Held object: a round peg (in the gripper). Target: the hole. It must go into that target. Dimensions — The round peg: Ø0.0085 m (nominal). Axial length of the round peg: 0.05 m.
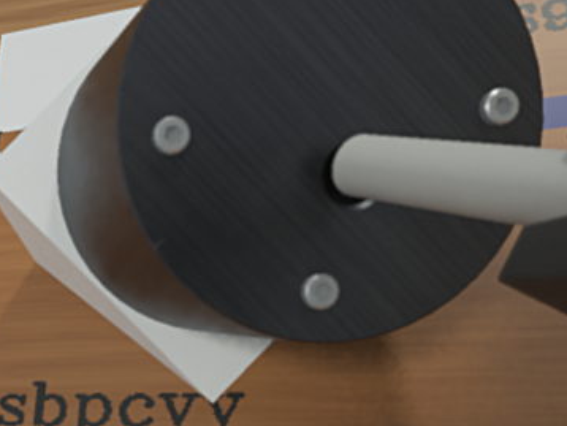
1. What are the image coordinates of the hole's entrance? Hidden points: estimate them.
(353, 175)
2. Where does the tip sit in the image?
(358, 165)
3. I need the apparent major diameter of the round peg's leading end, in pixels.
63 px
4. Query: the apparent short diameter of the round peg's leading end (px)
48 px
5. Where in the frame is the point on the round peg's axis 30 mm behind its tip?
(549, 189)
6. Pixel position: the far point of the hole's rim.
(381, 167)
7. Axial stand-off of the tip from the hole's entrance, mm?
3.8 mm
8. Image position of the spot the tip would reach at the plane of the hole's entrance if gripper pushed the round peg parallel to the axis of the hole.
(344, 169)
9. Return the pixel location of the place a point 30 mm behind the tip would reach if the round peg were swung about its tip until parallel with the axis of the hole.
(513, 120)
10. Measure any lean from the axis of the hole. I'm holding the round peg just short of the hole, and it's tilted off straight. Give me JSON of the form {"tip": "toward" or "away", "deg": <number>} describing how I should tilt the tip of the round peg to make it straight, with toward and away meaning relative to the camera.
{"tip": "away", "deg": 7}
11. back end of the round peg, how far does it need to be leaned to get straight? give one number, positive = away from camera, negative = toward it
-7°
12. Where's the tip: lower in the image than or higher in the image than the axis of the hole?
Higher
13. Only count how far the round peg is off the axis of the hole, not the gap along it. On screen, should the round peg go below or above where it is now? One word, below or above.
below
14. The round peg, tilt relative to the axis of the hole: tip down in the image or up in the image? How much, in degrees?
Up, 16°
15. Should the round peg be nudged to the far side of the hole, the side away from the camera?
Yes
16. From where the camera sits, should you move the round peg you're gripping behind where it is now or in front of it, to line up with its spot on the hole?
Behind
